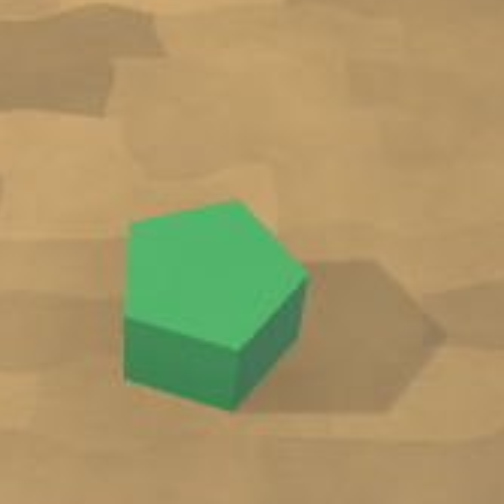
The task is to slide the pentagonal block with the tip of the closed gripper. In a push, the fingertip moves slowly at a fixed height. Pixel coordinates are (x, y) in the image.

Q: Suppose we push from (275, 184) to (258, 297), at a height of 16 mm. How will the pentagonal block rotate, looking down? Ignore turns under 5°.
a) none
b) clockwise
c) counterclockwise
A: b
